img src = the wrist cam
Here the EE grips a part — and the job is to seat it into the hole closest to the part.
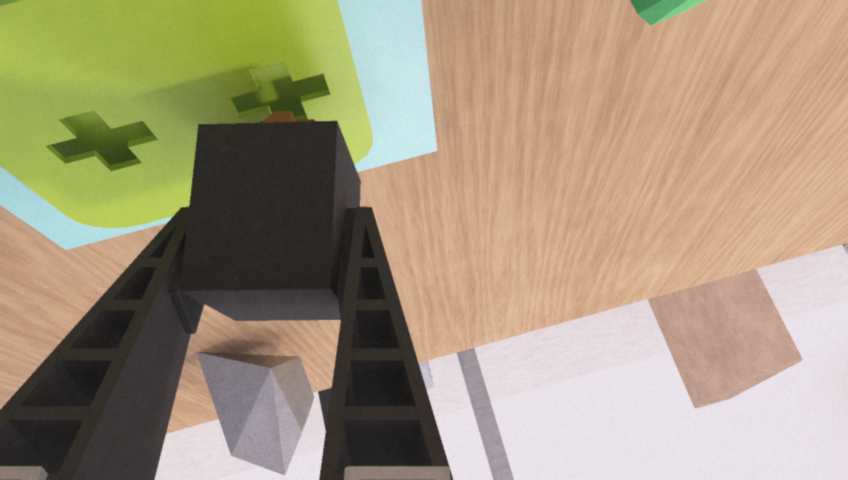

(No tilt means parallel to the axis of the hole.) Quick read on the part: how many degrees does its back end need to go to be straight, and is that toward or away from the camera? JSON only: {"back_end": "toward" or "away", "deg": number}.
{"back_end": "toward", "deg": 9.0}

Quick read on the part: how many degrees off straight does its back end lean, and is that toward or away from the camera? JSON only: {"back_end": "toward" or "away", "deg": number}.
{"back_end": "away", "deg": 9.0}

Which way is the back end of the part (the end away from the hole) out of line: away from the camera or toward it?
Away from the camera

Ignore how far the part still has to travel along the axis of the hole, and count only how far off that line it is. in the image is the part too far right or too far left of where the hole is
too far right

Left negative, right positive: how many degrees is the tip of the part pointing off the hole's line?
14.0°

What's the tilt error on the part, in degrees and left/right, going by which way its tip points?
14.0° right

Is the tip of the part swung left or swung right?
It's swung right.

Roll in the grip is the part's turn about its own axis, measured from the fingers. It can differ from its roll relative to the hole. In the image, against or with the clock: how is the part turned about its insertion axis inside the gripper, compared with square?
against the clock

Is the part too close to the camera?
No.

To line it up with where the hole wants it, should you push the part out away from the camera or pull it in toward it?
Pull in
